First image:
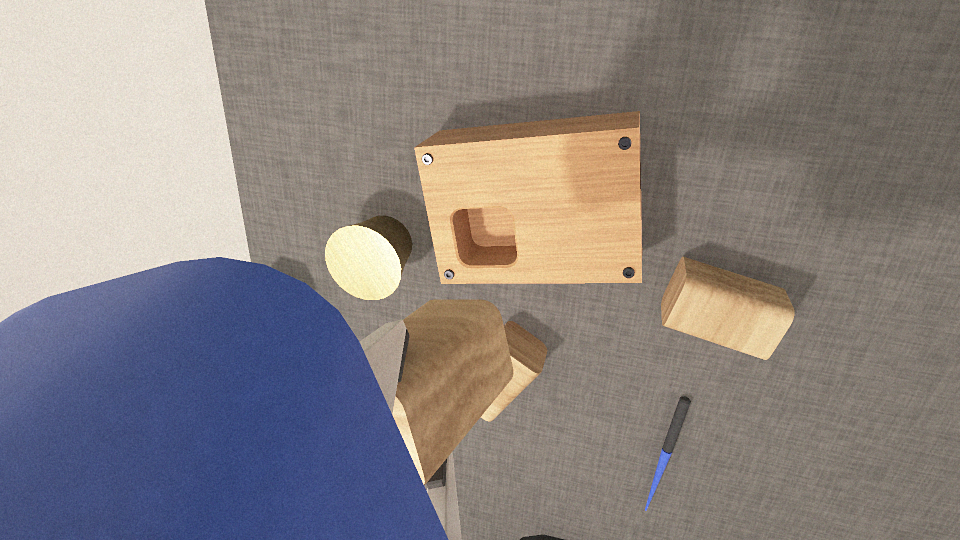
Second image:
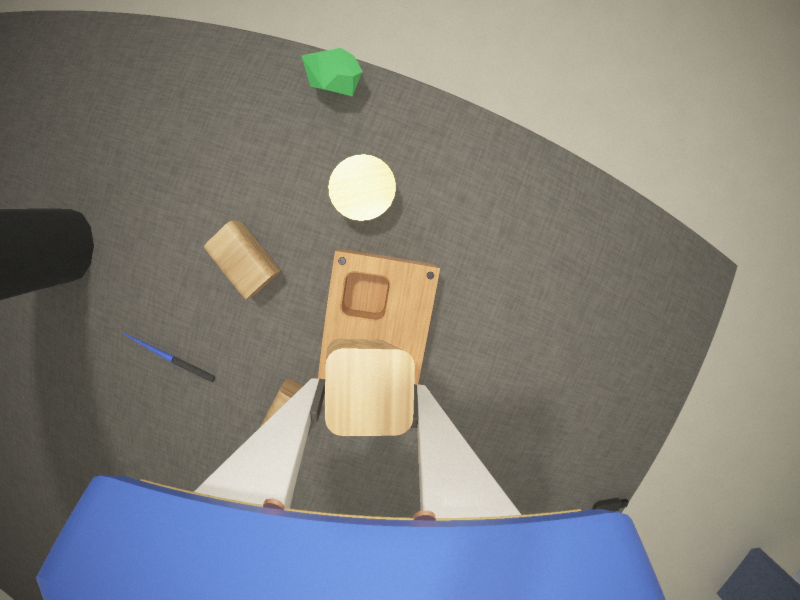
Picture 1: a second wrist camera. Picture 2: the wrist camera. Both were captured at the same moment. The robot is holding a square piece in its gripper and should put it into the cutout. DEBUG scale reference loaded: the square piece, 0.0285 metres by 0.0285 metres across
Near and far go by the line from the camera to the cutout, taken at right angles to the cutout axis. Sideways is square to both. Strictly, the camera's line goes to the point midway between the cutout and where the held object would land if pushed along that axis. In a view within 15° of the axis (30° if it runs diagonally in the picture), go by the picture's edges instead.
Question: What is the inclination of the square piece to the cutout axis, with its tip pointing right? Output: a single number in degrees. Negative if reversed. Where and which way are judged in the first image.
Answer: 13
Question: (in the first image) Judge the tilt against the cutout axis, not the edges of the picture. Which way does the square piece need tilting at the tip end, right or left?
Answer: Left
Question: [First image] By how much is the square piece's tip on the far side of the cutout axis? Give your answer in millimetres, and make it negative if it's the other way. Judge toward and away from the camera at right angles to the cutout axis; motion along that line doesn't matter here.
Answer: -12
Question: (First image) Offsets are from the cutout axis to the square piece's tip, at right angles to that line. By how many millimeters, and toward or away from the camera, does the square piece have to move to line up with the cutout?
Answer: 12 mm away from the camera.
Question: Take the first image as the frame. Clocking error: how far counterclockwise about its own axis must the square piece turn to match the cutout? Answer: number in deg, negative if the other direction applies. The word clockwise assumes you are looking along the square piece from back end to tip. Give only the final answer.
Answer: -7
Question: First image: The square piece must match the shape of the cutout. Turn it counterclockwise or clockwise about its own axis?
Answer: clockwise
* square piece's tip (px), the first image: (467, 341)
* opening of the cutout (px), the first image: (484, 238)
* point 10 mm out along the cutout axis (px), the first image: (478, 247)
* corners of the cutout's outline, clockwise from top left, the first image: (449, 210), (510, 207), (518, 265), (459, 266)
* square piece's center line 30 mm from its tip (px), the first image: (410, 394)
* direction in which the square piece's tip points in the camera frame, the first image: [0.48, -0.36, 0.80]
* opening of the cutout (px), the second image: (365, 296)
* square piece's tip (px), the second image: (358, 371)
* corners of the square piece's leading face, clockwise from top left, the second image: (326, 338), (391, 339), (390, 403), (326, 402)
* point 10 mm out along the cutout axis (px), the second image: (364, 299)
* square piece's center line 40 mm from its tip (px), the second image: (367, 388)
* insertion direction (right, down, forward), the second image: [-0.09, -0.18, 0.98]
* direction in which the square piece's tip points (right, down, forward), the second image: [-0.20, 0.03, 0.98]
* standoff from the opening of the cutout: 88 mm
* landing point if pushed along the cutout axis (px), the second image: (364, 324)
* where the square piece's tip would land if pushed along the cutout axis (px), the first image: (522, 232)
